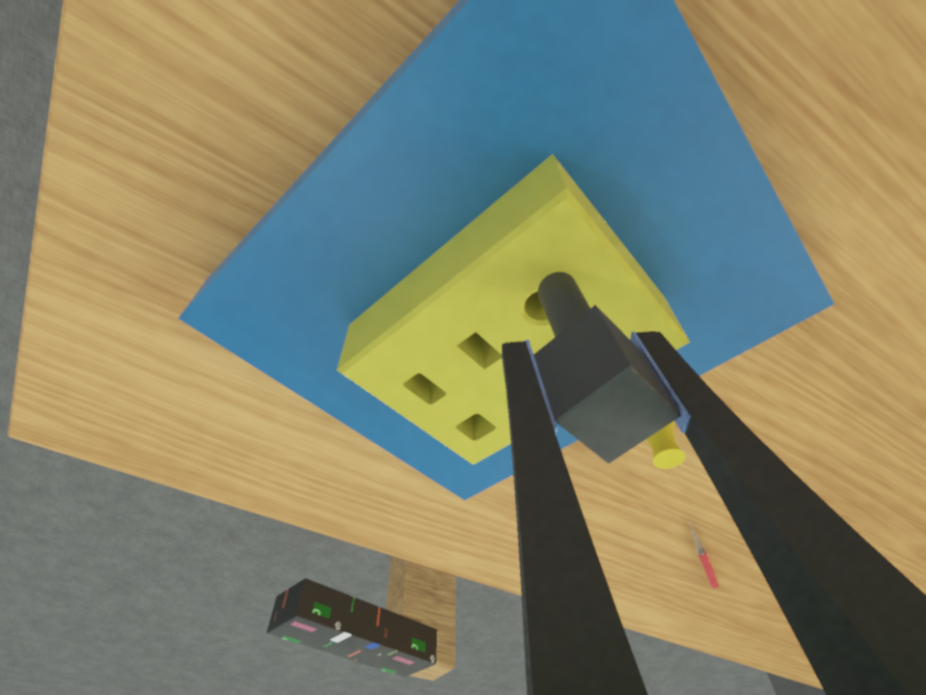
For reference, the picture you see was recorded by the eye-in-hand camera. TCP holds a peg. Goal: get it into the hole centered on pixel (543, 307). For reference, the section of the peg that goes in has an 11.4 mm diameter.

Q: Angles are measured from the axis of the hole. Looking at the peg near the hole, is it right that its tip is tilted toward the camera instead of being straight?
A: No

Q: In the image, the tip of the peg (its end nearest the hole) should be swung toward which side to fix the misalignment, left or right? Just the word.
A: right

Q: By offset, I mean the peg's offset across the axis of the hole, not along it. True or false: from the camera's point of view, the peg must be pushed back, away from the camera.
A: True

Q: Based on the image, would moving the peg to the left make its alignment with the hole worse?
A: No
